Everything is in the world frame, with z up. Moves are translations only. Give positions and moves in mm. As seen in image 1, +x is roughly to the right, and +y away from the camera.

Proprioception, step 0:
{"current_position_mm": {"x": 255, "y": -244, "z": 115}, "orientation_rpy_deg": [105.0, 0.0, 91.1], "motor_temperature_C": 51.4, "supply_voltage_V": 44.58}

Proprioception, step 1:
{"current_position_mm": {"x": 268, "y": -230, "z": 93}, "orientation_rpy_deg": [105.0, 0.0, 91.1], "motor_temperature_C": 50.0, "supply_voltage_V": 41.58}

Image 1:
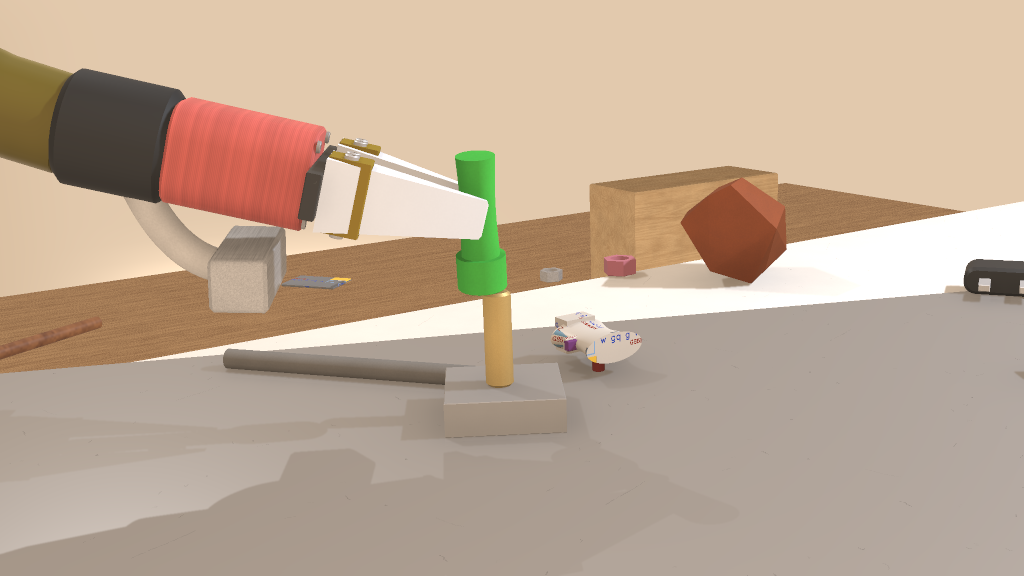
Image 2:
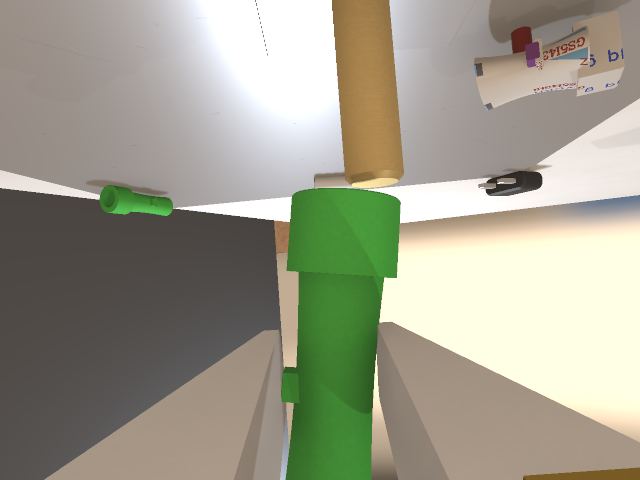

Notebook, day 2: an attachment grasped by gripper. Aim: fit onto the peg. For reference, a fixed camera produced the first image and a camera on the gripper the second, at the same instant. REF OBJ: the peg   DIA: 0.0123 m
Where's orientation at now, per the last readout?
[105.0, 0.0, 91.1]
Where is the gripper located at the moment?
{"x": 268, "y": -230, "z": 93}
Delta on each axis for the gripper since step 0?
{"x": 13, "y": 14, "z": -22}
